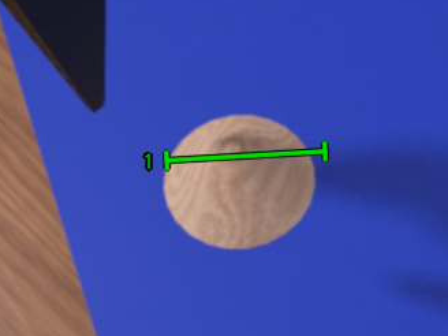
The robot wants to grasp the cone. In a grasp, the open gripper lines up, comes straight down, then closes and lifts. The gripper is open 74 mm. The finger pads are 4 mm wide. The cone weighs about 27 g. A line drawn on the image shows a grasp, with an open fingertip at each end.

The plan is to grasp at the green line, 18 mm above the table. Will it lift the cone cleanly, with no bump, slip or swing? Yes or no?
No
